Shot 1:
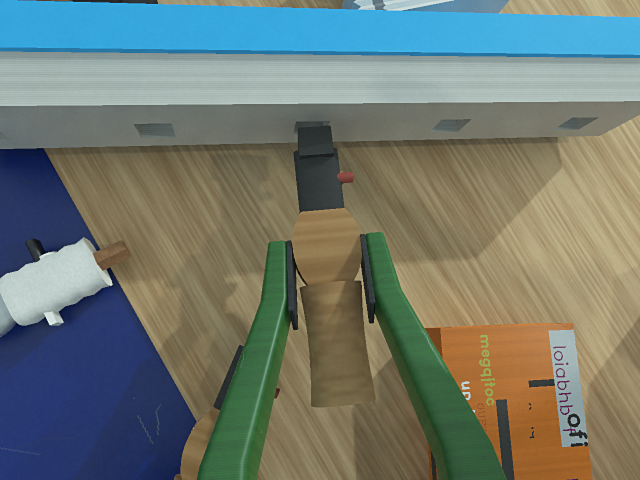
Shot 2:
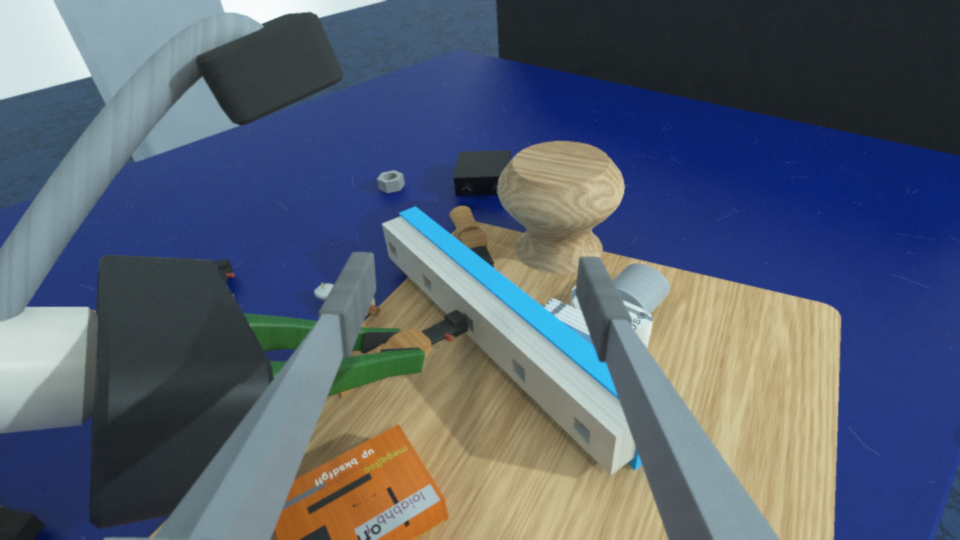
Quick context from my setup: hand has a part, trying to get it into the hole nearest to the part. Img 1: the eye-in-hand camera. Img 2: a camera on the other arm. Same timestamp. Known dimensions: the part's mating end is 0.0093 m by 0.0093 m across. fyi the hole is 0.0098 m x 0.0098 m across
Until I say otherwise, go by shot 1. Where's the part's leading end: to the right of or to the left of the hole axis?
Right
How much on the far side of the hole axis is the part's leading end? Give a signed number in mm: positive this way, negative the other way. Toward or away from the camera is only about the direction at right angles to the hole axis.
-4
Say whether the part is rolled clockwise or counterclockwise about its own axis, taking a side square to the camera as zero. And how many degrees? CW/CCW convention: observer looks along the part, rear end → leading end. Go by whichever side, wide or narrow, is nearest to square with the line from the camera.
Clockwise, 5°
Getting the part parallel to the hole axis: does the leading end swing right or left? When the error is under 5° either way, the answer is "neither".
neither
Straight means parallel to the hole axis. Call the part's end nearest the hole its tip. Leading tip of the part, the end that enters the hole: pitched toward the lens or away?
Away
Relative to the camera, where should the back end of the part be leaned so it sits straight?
Away from the camera
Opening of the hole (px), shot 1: (310, 128)
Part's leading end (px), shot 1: (313, 133)
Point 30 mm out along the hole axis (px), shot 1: (319, 228)
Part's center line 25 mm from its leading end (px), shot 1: (322, 217)
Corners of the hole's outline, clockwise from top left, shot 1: (296, 121), (329, 121), (324, 134), (292, 135)
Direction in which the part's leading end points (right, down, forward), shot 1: [-0.11, -0.97, 0.20]
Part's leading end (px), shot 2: (462, 320)
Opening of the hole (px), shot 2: (468, 322)
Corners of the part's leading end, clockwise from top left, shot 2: (457, 309), (466, 317), (468, 330), (459, 322)
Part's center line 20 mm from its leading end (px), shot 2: (431, 335)
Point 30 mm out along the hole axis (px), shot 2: (420, 347)
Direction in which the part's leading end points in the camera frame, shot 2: [0.81, -0.37, 0.46]
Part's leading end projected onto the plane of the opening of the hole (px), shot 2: (467, 317)
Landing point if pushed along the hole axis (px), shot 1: (312, 123)
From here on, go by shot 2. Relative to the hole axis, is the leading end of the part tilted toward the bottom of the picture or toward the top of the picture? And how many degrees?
Down, 1°
